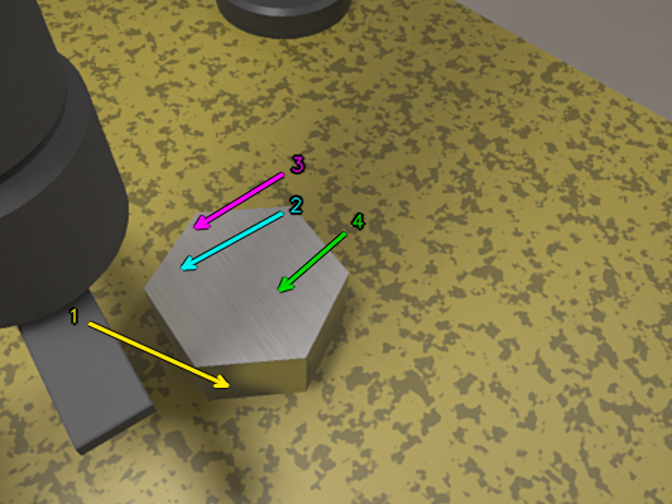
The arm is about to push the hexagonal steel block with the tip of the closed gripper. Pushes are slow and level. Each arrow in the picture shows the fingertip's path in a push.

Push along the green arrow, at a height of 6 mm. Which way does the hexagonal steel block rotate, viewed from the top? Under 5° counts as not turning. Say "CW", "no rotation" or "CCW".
no rotation
